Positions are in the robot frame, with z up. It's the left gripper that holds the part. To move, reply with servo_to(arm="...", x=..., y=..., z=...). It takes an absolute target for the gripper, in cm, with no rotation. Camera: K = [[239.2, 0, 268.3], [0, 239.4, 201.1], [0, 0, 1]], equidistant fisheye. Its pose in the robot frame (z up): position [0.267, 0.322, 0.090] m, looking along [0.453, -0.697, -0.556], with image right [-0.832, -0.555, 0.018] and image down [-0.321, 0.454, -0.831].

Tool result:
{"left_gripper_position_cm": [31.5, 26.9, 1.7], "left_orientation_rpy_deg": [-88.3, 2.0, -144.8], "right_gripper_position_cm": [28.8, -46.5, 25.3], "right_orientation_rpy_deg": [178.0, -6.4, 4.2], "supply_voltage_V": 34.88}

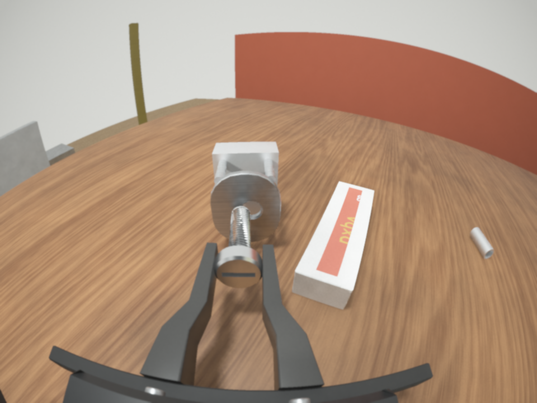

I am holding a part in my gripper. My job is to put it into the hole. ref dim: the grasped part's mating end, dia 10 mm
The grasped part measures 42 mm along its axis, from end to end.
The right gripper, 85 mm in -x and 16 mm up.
servo_to(arm="right", x=20.3, y=-46.5, z=26.9)

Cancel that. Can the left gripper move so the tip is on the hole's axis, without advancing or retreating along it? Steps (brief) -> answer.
Now at [31.5, 26.9, 1.7]
Move by [-0.4, -0.3, 0.0]
x: 31.5 - 0.4 = 31.1
y: 26.9 - 0.3 = 26.6
z: 1.7 + 0.0 = 1.7
Answer: servo_to(arm="left", x=31.1, y=26.6, z=1.7)
